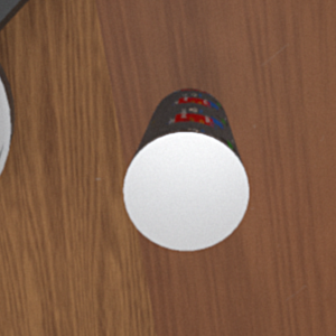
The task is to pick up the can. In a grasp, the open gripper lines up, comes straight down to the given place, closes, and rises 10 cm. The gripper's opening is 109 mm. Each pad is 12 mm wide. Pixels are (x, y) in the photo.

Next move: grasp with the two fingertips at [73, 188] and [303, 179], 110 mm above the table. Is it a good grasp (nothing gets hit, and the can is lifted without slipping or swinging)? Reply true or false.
true
